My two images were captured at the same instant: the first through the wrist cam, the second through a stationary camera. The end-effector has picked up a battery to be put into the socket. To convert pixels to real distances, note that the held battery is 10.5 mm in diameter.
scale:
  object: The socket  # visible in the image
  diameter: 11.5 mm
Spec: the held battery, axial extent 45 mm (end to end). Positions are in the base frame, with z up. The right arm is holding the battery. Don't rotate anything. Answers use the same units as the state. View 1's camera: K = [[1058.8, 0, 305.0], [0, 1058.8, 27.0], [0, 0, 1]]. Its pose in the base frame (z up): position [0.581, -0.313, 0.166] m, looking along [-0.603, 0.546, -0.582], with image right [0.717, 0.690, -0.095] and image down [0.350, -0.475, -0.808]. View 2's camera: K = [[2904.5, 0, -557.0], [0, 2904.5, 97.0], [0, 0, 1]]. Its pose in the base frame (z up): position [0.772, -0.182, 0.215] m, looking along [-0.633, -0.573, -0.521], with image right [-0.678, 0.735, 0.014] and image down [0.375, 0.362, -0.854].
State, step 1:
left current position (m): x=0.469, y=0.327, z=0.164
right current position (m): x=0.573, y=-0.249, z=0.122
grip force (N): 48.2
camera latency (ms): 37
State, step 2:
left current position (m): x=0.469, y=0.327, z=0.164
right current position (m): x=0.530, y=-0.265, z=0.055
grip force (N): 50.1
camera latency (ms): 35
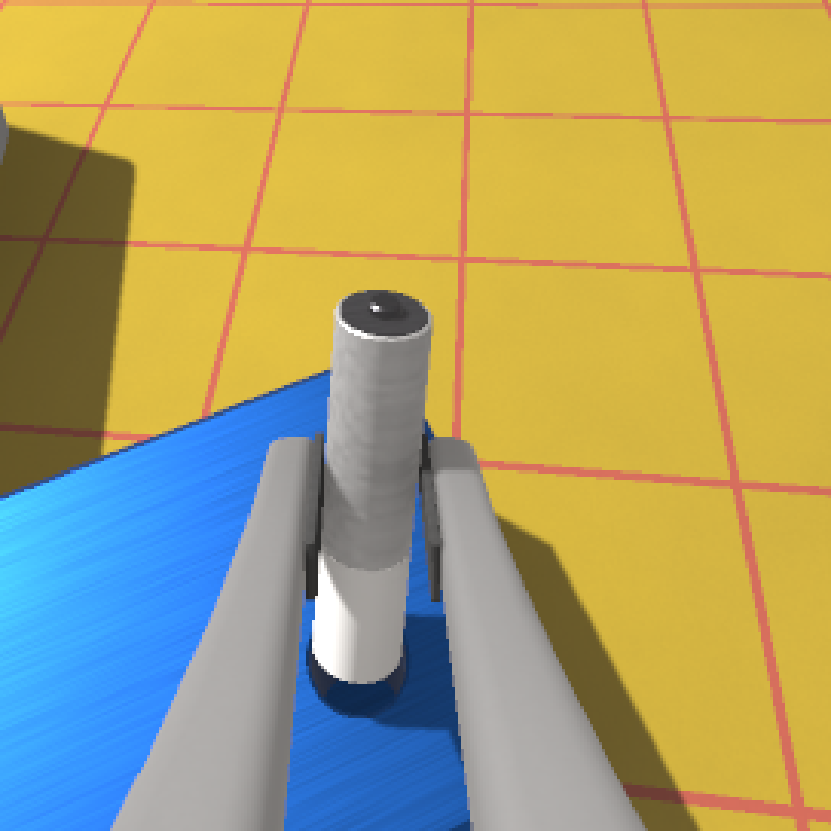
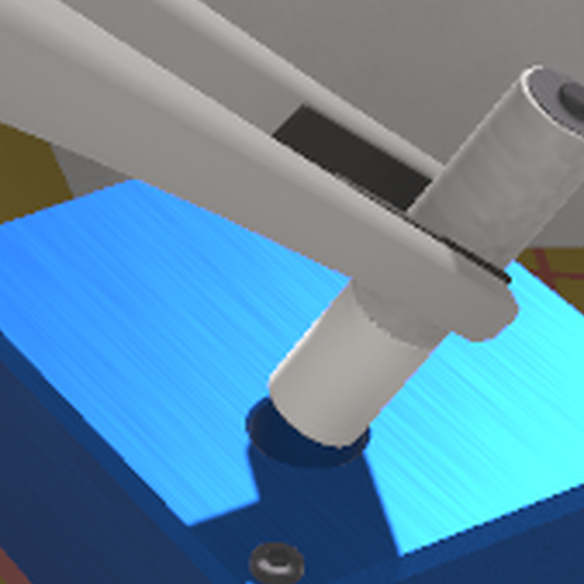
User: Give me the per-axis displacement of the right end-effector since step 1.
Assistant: x=-0.043, y=-0.016, z=-0.067

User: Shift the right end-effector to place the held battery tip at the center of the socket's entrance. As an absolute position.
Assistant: x=0.530, y=-0.265, z=0.053

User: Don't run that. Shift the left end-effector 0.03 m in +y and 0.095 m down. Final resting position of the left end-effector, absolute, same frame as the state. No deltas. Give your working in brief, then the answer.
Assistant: Now at x=0.469, y=0.327, z=0.164
Move by x=0.000, y=0.030, z=-0.095
x: 0.469 + 0.000 = 0.469
y: 0.327 + 0.030 = 0.357
z: 0.164 - 0.095 = 0.069
Answer: x=0.469, y=0.357, z=0.069
